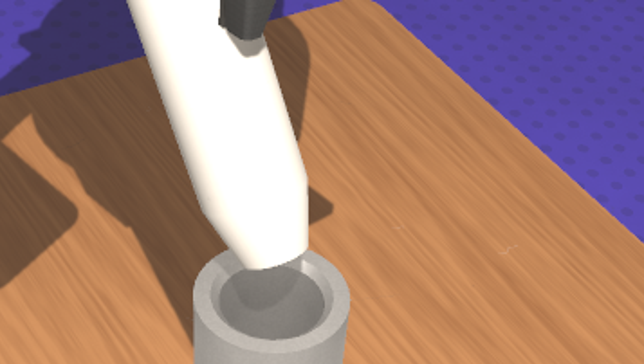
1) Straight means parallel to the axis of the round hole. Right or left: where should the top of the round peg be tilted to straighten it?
right
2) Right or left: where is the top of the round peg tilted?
left
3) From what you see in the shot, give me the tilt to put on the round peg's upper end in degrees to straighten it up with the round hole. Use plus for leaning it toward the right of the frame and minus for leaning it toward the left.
20.7°
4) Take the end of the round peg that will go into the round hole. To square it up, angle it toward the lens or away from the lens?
Away from the lens
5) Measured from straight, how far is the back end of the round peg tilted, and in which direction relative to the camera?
23.1°, away from the camera
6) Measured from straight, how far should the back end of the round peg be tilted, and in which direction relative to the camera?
23.1°, toward the camera
